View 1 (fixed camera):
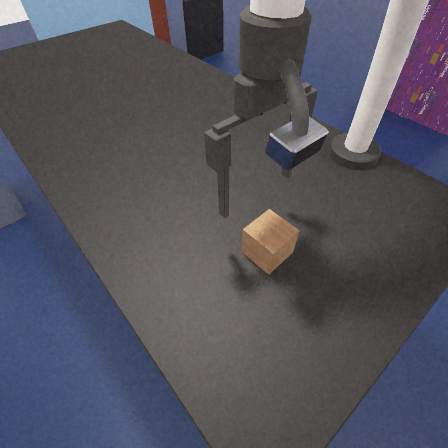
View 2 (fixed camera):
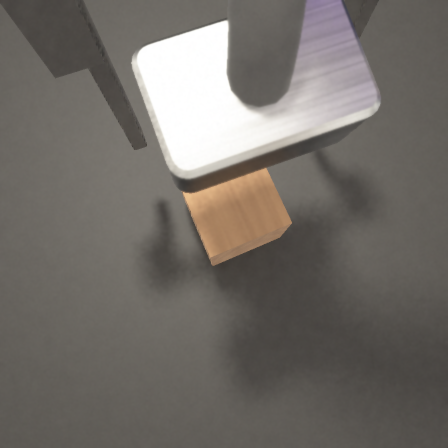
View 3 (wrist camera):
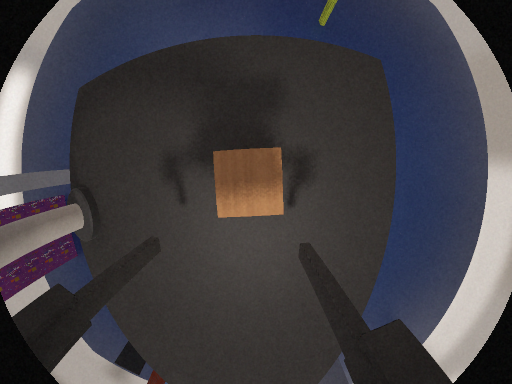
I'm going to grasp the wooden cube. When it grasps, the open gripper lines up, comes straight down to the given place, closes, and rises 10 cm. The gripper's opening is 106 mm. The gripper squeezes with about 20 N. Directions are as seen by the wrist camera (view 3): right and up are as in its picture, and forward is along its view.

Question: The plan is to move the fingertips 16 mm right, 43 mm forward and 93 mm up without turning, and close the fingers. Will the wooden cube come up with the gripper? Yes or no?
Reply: No

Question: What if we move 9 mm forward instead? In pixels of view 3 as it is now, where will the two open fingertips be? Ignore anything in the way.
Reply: (166, 241) and (295, 246)

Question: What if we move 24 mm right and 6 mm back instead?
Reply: (184, 249) and (332, 250)

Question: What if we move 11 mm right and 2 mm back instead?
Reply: (171, 246) and (313, 249)

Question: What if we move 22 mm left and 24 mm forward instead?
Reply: (154, 235) and (266, 241)

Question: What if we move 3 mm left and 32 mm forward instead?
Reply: (175, 234) and (287, 238)

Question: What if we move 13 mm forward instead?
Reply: (168, 239) and (294, 244)

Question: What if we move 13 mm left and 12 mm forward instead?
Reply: (154, 238) and (278, 245)

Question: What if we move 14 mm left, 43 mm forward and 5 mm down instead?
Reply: (170, 236) and (273, 241)
